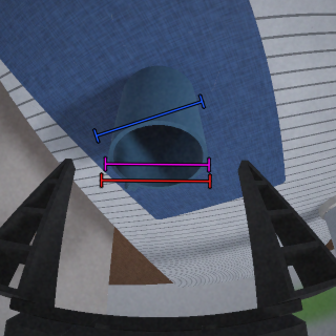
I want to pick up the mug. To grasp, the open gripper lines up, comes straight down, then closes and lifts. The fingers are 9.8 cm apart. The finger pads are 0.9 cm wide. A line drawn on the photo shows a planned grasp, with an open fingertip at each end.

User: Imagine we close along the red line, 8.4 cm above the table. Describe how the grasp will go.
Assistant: A finger catches its edge, and pushes it aside.
